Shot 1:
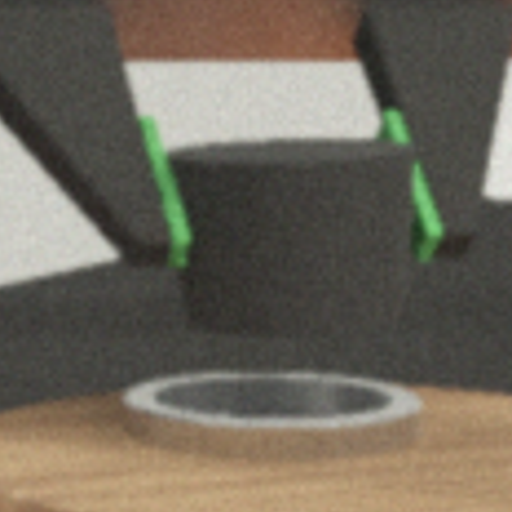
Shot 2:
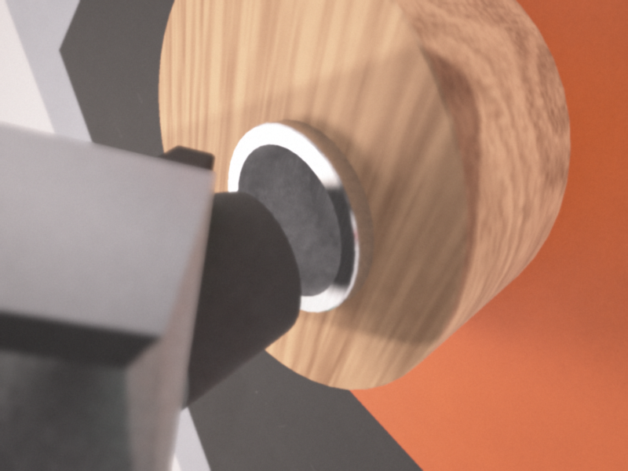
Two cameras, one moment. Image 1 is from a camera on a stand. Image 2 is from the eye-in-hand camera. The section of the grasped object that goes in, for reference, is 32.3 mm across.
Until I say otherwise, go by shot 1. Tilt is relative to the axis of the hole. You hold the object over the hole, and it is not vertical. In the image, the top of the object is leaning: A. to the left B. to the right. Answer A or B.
A
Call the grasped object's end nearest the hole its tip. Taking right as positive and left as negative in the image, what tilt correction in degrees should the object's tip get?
-2°
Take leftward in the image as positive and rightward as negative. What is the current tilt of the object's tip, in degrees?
-2°
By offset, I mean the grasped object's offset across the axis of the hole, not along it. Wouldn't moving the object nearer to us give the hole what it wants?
Yes
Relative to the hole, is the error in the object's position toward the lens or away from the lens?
Away from the lens
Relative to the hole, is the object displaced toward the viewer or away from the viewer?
Away from the viewer
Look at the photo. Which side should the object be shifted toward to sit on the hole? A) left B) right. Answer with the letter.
A
